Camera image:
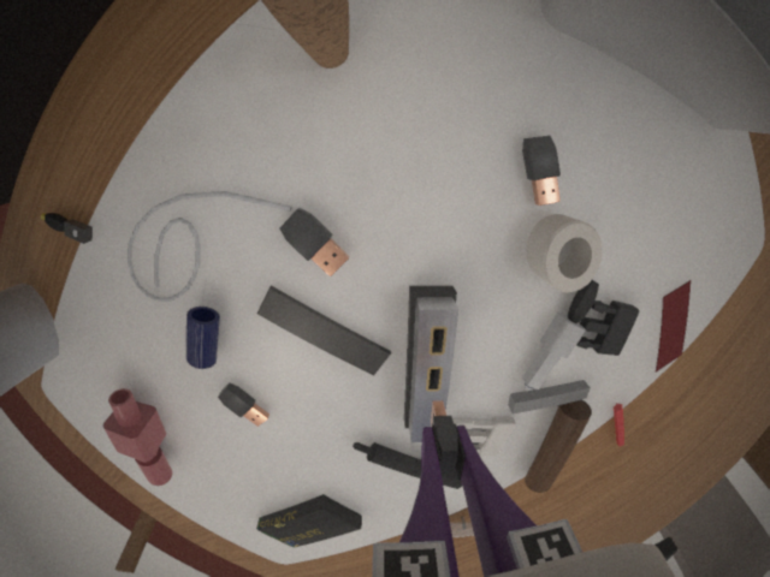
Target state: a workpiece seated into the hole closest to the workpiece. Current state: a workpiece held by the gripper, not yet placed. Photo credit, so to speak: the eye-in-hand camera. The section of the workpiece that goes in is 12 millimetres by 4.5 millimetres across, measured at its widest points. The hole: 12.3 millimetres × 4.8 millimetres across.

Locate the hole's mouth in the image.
[434, 379]
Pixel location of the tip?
[436, 411]
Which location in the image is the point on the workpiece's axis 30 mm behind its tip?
[447, 460]
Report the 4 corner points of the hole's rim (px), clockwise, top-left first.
[430, 369], [440, 368], [438, 389], [428, 389]
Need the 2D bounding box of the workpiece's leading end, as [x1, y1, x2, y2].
[430, 400, 443, 422]
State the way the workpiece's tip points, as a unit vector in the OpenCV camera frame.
[0.00, -0.27, 0.96]
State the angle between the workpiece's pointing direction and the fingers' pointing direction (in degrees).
0 degrees
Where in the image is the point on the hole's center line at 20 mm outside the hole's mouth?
[441, 408]
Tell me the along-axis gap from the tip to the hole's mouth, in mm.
17 mm
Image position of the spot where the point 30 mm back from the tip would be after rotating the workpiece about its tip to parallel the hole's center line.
[449, 465]
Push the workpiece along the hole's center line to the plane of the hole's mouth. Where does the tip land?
[431, 387]
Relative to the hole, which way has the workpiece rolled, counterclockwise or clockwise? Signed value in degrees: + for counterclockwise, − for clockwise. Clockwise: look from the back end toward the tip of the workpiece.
0
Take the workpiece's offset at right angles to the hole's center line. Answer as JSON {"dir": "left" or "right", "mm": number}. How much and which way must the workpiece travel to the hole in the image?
{"dir": "right", "mm": 2}
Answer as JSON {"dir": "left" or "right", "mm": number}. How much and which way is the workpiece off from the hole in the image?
{"dir": "left", "mm": 2}
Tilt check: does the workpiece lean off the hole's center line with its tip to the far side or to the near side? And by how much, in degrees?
far side, 6 degrees
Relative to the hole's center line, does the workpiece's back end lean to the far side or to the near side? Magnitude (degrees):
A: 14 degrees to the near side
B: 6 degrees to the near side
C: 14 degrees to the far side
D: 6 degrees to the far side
B
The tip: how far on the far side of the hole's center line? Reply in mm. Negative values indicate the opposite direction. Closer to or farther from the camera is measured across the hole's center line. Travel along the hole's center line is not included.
4
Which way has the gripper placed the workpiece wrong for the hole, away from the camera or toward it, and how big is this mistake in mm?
Away from the camera, 4 mm.
